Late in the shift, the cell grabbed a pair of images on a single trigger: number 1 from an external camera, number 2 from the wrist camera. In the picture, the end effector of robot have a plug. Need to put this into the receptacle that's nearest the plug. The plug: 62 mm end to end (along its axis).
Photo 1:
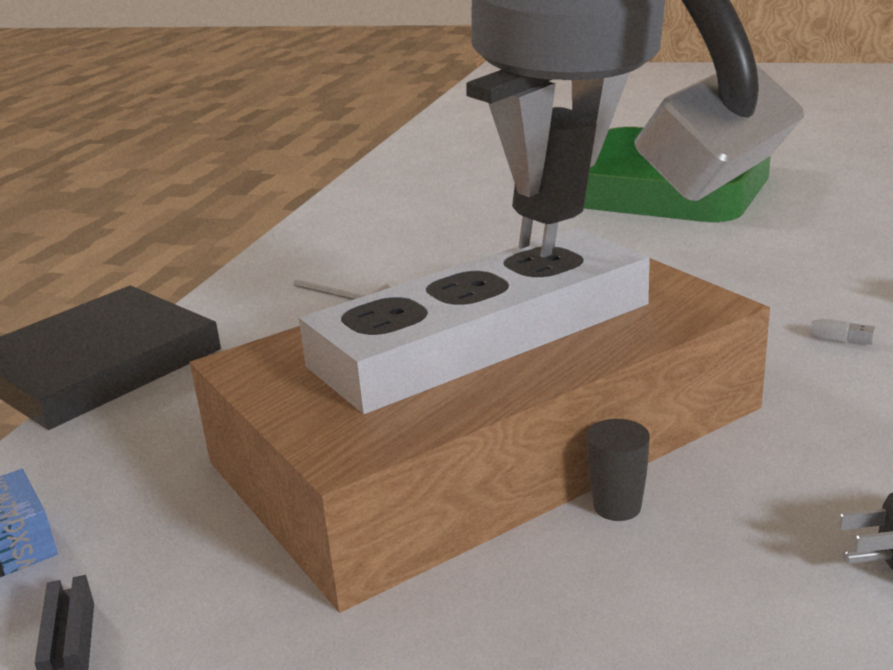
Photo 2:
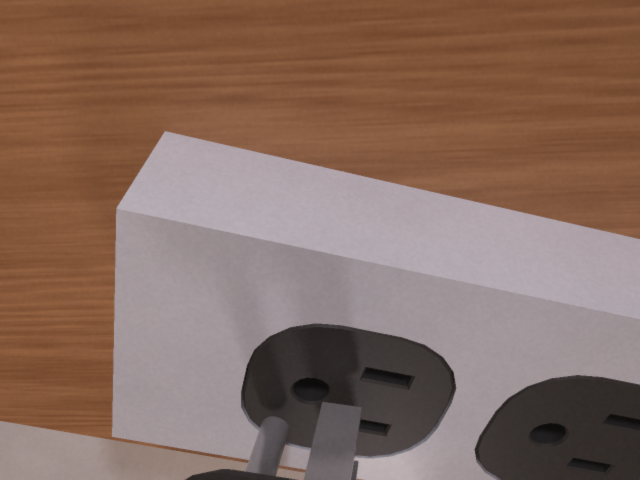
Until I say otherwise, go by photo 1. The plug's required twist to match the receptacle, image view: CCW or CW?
CW

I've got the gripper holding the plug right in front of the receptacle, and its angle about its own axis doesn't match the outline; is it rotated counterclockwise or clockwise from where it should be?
It's rotated 13° counterclockwise from where it should be.

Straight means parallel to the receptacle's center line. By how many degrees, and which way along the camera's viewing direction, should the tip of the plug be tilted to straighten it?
2° away from the camera

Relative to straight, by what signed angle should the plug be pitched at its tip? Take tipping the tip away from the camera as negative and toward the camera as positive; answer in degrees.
-2°

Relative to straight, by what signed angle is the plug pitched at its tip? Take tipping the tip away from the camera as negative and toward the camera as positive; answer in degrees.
+2°

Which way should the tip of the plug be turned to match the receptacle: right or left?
Right

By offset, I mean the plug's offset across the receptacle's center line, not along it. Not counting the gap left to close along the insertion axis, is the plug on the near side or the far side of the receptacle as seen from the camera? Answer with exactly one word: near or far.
far

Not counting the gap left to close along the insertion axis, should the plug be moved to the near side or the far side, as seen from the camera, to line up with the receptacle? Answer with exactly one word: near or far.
near
